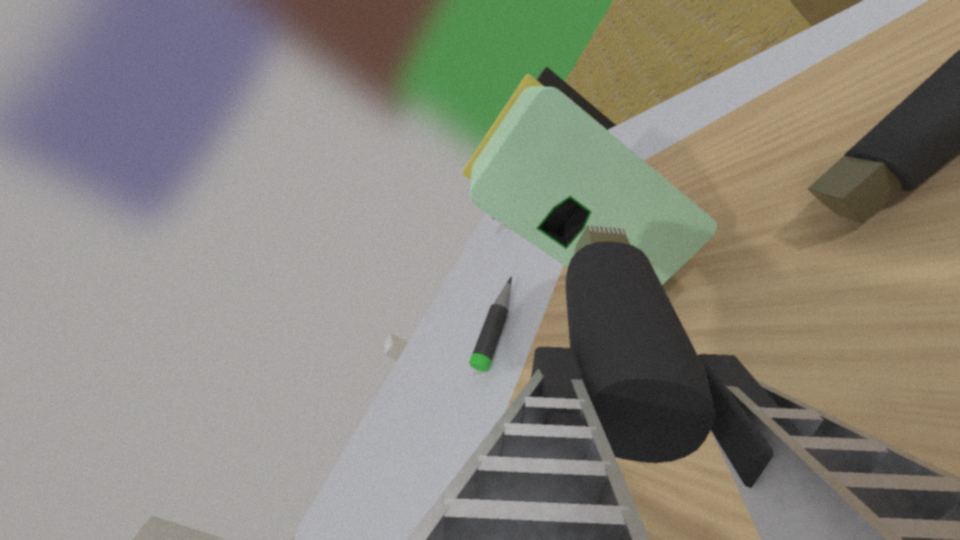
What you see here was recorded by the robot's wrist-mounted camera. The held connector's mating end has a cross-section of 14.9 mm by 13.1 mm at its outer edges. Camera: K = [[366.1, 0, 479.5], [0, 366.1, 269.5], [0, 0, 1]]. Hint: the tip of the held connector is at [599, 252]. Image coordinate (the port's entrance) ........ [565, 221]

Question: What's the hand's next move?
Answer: Swing the held connector's tail end 9° right and 3° toward the top of the picture, pivoting on its tip. Twist it 33° clockwise, as seen from its tail end. Move the held connector 0.0010 m left and 0.0039 m toward the bottom of the picture. Then guide it straight in.

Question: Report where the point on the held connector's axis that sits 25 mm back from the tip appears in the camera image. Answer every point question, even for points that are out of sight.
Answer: [613, 304]

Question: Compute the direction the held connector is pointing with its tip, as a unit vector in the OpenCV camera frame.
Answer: [0.16, -0.49, 0.86]

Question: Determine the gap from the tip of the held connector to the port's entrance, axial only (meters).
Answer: 0.0356 m

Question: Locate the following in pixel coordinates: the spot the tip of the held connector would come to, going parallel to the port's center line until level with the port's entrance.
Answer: [569, 211]
